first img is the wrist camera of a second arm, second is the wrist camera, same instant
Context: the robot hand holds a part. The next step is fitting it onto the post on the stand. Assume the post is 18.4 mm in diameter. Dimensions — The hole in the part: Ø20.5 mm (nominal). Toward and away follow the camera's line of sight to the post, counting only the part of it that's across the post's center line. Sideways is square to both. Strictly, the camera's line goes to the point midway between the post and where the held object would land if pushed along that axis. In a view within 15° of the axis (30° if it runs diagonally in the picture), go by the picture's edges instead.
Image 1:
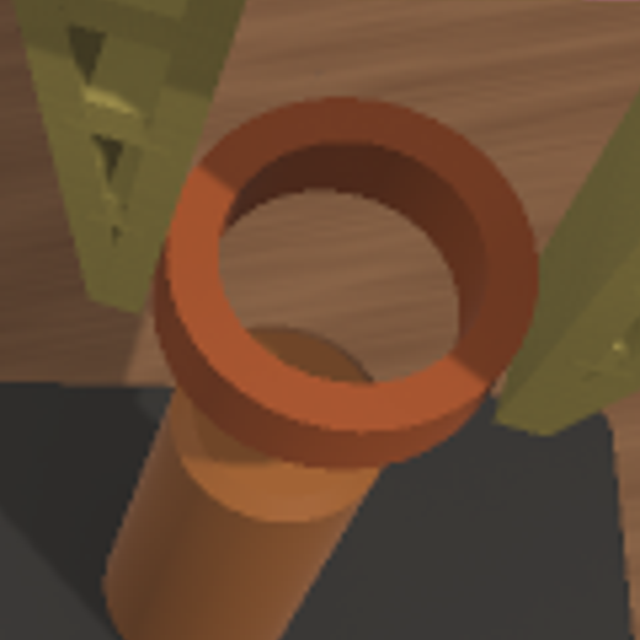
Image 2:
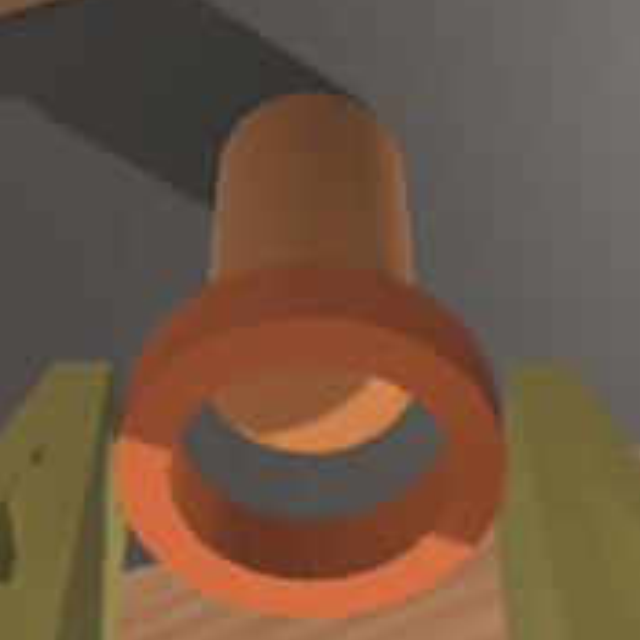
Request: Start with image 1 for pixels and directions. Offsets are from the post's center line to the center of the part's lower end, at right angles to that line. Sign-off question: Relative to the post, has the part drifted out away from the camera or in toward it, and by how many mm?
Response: Out away from the camera, 3 mm
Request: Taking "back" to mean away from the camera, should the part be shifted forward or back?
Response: forward
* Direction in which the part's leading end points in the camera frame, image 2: [0.00, -0.65, 0.76]
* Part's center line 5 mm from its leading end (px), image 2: (310, 460)
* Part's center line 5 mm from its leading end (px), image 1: (345, 274)
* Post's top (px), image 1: (284, 413)
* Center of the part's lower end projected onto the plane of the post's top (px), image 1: (295, 377)
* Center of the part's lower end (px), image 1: (329, 306)
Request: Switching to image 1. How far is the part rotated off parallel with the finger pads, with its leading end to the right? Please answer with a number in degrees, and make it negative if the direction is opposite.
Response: 0
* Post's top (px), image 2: (310, 375)
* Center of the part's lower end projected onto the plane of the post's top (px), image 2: (310, 339)
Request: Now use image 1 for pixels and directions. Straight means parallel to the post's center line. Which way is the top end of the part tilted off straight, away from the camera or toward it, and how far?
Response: Toward the camera, 3 degrees
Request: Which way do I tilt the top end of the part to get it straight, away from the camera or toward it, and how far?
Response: Away from the camera, 3 degrees
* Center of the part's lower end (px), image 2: (310, 418)
